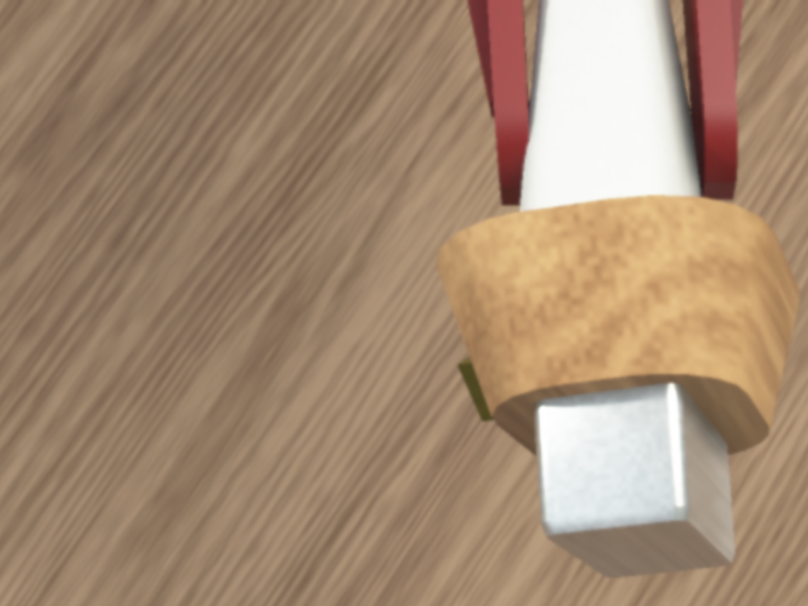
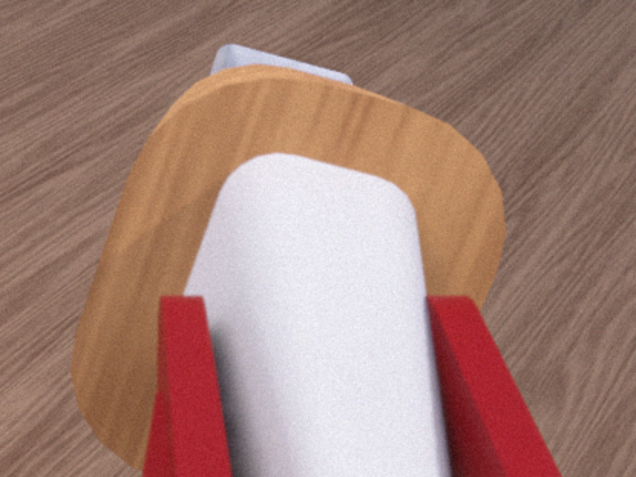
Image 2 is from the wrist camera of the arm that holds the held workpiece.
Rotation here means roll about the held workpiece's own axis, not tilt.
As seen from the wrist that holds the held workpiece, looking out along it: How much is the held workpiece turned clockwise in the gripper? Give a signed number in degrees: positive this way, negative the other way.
16

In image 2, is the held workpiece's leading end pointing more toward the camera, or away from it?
Away

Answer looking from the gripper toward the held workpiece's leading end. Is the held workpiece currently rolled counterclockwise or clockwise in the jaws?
Clockwise
